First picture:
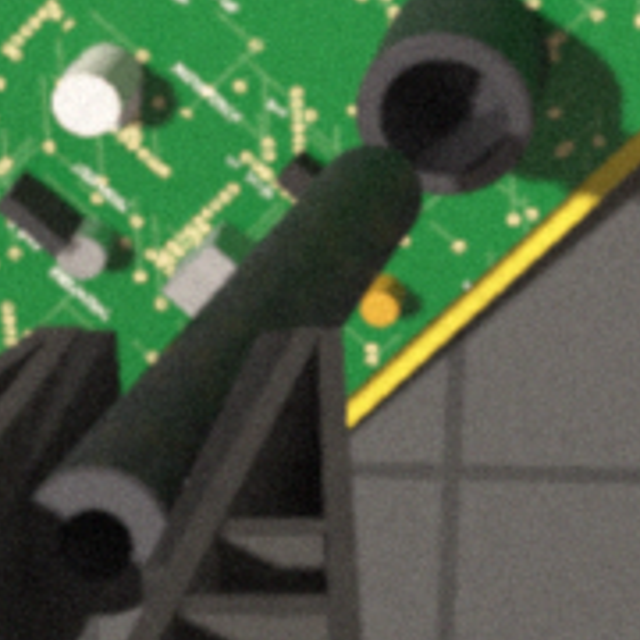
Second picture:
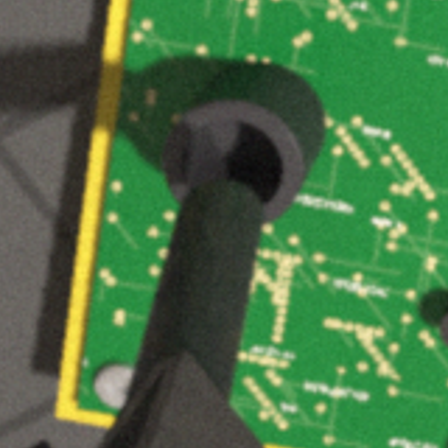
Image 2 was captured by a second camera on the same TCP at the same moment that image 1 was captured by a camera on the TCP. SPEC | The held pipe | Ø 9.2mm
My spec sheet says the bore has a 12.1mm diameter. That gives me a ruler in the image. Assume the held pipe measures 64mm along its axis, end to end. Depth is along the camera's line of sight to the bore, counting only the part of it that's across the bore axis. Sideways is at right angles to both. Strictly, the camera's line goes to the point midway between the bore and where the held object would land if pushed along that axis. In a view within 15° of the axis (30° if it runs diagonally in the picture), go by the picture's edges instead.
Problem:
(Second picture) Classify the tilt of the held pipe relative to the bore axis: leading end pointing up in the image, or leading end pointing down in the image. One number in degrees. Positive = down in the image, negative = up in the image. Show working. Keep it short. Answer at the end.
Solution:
Leading end at [221, 216]
20 mm back along its center line: [196, 322]
If it were straight, that would be at [168, 302]
The difference has a component of 20.7 px down in the image
At about 9.34 px/mm, that's 20.7 / 9.34 = 2.2 mm
Its back end leans asin(2.2 / 20) = 6° that way, so its leading end points up in the image
Final answer: -6

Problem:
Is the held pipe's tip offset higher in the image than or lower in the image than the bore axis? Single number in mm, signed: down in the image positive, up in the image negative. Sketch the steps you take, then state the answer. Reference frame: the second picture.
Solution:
Leading end at [221, 216], bore at [232, 167]
Gap along the axis ≈ 16.8 mm
Pushed straight in, it lands at [257, 156]
Its miss has a component of 10.8 px up in the image
Scale that way ≈ 7.94 px/mm
Offset = 10.8 / 7.94 = 1.4 mm
Final answer: -1.4

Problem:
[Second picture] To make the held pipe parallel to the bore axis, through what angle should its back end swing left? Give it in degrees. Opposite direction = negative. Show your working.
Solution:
Leading end at [221, 216]
20 mm back along its center line: [196, 322]
If it were straight, that would be at [168, 302]
The difference has a component of 25.0 px right
At about 10.26 px/mm, that's 25.0 / 10.26 = 2.4 mm
Its back end leans asin(2.4 / 20) = 7° that way, so its leading end points left
Final answer: 7

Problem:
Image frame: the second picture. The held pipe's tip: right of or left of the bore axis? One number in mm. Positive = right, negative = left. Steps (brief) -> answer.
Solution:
Leading end at [221, 216], bore at [232, 167]
Gap along the axis ≈ 16.8 mm
Pushed straight in, it lands at [257, 156]
Its miss has a component of 26.3 px right
Scale that way ≈ 8.52 px/mm
Offset = 26.3 / 8.52 = 3.1 mm
Final answer: 3.1
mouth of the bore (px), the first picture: [443, 117]
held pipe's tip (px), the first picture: [371, 195]
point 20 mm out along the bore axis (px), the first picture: [403, 219]
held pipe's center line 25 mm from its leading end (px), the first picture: [288, 299]
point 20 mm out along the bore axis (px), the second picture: [185, 241]
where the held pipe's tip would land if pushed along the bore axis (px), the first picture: [407, 112]

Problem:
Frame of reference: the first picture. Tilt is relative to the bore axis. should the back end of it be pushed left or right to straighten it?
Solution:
right

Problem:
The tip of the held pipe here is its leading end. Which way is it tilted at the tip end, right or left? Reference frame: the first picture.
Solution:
right
